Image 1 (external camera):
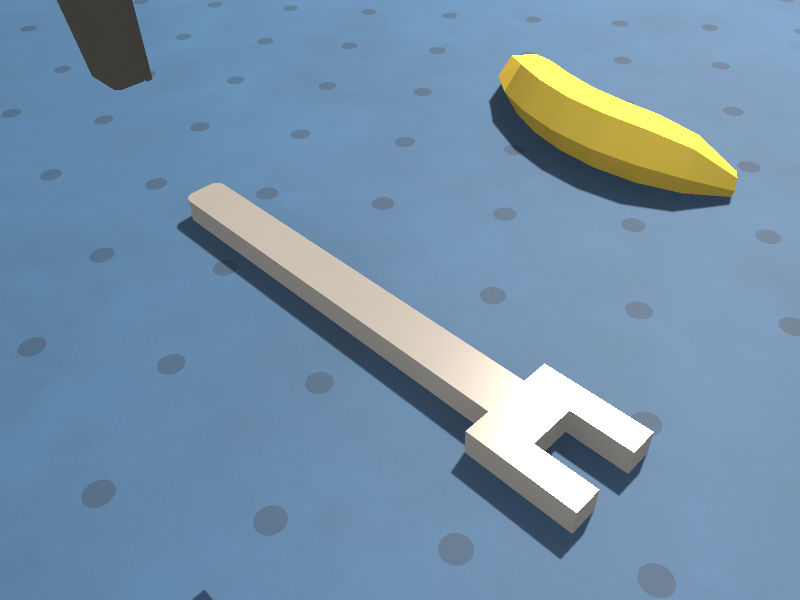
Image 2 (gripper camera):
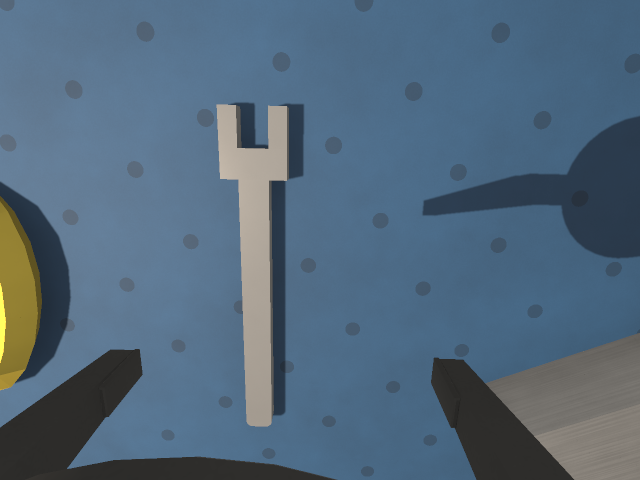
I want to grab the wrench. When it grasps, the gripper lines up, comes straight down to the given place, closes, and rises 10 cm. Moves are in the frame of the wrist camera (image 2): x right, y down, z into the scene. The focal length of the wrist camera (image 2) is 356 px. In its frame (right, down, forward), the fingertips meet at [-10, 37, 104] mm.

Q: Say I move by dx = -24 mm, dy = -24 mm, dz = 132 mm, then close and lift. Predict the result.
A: It's held firmly, and lifts cleanly.
